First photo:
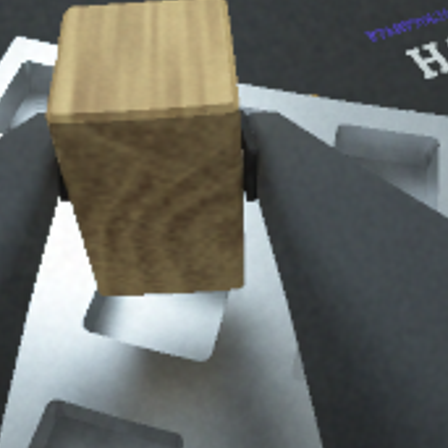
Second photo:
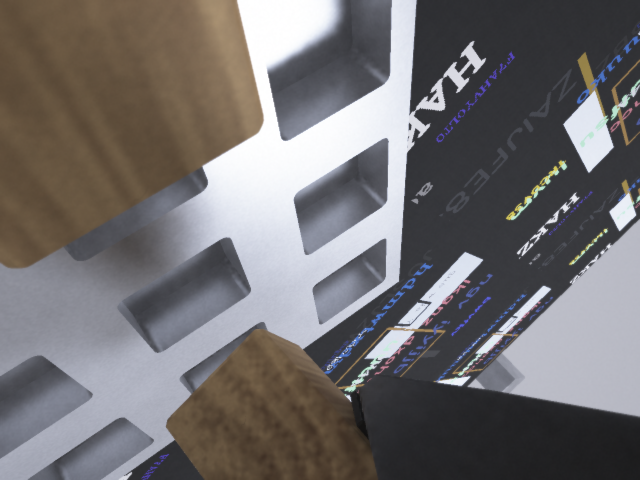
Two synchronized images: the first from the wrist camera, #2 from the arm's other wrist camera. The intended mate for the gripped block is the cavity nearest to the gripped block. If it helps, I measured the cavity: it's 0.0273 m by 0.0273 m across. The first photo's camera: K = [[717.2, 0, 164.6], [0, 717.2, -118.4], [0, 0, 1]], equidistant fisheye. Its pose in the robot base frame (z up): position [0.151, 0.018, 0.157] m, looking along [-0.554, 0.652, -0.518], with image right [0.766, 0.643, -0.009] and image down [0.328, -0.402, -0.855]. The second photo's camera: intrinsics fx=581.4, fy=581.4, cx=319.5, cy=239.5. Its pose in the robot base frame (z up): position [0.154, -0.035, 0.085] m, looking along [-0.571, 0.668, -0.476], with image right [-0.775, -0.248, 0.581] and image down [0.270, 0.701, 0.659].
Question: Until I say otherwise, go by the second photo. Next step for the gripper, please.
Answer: Swing the gripped block's rear end 6° left and 3° towards the camera, pivoting on its tip. Twist it 17° clockwise, as seen from its rear end. Move the gripped block 1.7 mm right and 1.4 mm towards the camera. Then slide it straight in.
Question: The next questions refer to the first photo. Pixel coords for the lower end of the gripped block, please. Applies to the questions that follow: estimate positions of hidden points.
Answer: (171, 238)
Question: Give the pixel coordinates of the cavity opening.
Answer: (161, 292)
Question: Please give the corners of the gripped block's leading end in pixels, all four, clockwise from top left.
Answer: (109, 193), (231, 185), (240, 287), (103, 294)
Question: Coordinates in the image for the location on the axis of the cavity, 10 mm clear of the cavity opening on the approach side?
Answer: (161, 271)
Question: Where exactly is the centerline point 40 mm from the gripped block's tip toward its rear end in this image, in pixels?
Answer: (148, 89)
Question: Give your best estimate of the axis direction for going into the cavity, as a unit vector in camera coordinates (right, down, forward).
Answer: [0.01, 0.86, 0.52]
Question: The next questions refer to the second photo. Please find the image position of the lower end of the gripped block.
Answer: (236, 379)
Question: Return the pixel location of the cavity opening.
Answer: (191, 298)
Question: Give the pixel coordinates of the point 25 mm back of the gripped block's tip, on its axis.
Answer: (314, 473)
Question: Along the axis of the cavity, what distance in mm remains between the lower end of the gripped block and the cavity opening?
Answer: 22.1 mm
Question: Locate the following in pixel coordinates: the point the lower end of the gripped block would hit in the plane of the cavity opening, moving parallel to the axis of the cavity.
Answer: (186, 305)
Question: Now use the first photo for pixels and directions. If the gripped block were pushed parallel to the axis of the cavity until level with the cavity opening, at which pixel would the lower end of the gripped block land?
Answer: (171, 288)
